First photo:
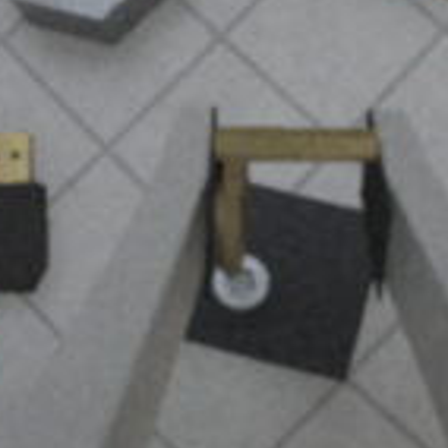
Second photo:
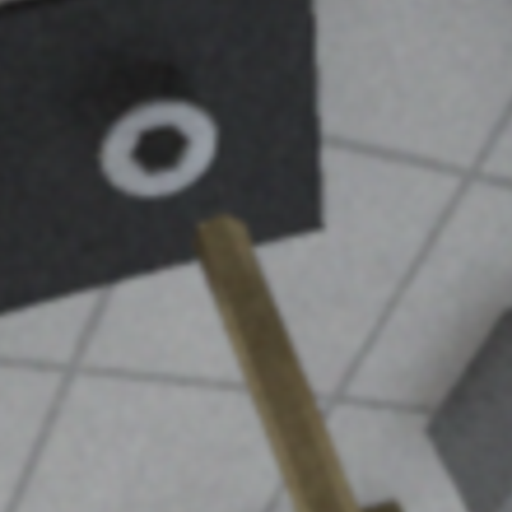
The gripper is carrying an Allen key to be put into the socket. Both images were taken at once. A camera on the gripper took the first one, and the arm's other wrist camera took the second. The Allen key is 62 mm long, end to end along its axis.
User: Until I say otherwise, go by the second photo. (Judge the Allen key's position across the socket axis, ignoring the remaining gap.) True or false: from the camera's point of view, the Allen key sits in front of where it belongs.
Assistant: False

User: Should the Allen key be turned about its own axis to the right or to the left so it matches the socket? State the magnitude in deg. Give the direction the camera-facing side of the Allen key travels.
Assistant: right, 14.4 deg

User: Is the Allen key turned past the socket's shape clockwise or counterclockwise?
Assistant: counterclockwise

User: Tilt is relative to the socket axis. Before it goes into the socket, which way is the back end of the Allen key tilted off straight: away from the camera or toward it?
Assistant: The back end is tilted 13.0° away from the camera.

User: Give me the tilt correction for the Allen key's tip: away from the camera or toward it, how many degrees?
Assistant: Away from the camera, 13.0°
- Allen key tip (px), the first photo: (230,266)
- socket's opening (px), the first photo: (240,281)
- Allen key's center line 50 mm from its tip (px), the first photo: (232,169)
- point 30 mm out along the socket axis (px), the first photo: (234,270)
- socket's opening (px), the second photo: (160,150)
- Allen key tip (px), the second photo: (216,231)
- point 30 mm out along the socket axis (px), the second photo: (250,345)
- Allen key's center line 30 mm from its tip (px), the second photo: (322,498)
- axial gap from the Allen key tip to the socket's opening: 12 mm
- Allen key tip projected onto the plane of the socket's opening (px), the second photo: (182,159)
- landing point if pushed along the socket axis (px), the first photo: (233,271)

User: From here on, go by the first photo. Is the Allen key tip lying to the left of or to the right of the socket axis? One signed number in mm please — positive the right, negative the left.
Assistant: -1

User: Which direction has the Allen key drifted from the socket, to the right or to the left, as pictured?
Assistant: It has drifted to the left.
